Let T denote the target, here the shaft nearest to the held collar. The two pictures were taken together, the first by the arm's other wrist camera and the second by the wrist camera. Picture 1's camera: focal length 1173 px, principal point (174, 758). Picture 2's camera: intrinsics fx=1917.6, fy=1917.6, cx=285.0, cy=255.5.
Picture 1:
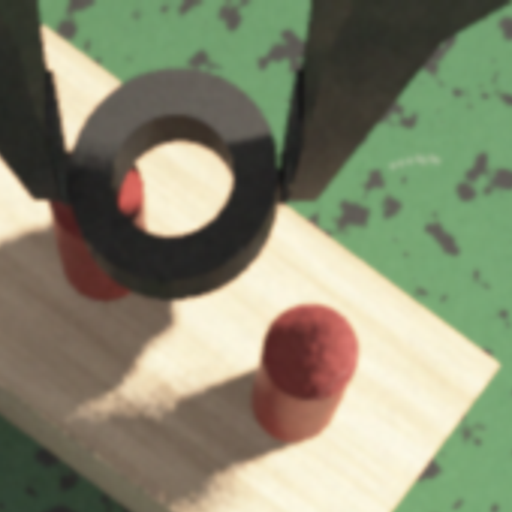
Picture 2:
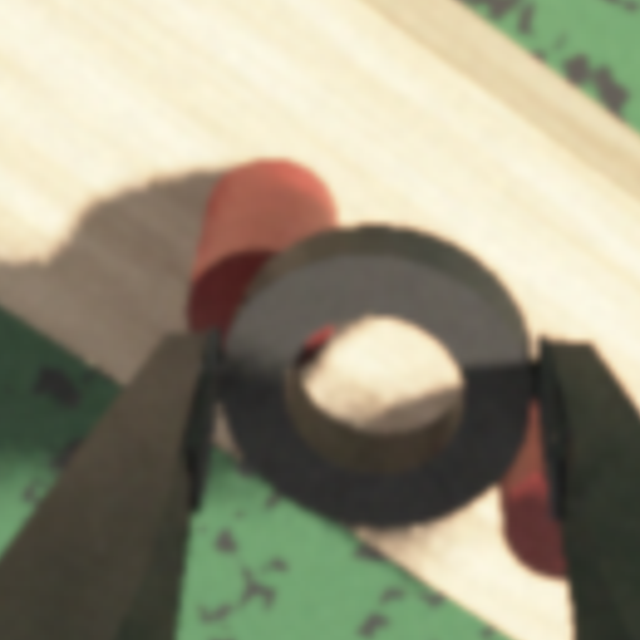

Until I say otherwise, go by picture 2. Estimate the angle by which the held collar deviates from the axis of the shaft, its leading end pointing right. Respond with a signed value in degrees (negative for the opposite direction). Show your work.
Leading end at (382, 357)
10 mm back along its center line: (363, 442)
If it were straight, that would be at (381, 442)
The difference has a component of 17.6 px left
At about 17.61 px/mm, that's 17.6 / 17.61 = 1.0 mm
Its back end leans asin(1.0 / 10) = 6° that way, so its leading end points right
Final answer: 6
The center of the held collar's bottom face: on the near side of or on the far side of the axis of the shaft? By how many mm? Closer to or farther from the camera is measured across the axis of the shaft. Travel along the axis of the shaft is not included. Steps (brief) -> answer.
Picture 2: leading end at (382, 357), shaft at (259, 315)
Picture 1: leading end at (177, 200), shaft at (95, 191)
Let g be the gap along the axis, d the offset away from picture 2's camera, and s the offset to the right in picture 2
s ≈ 7.8 mm
In picture 2 it looks 1.6 mm out along the axis: 0.47 g + 0.88 d - 0.06 s = 1.6
In picture 1 it looks -1.7 mm out along the axis: 0.44 g - 0.88 d - 0.18 s = -1.7
Solving: g = 1.9 mm, d = 1.3 mm
Final answer: Far side, 1.3 mm
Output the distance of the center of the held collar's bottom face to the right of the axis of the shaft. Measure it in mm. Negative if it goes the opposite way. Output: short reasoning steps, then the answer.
Leading end at (382, 357), shaft at (259, 315)
Gap along the axis ≈ 1.9 mm
Pushed straight on, it lands at (382, 342)
Its miss has a component of 124.7 px right
Scale that way ≈ 16.05 px/mm
Offset = 124.7 / 16.05 = 7.8 mm
Final answer: 7.8
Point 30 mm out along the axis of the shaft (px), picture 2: (220, 603)
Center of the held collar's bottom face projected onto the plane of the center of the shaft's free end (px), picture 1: (177, 210)
